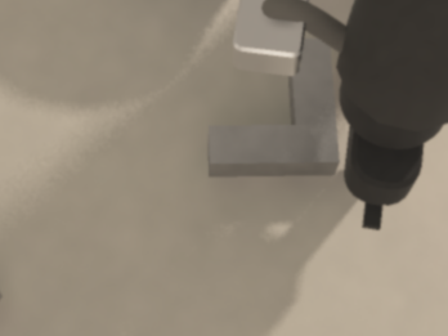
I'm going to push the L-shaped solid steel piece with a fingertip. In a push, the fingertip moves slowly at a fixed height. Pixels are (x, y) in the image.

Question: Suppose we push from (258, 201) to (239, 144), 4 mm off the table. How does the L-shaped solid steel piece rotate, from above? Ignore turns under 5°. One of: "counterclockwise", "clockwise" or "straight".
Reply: clockwise
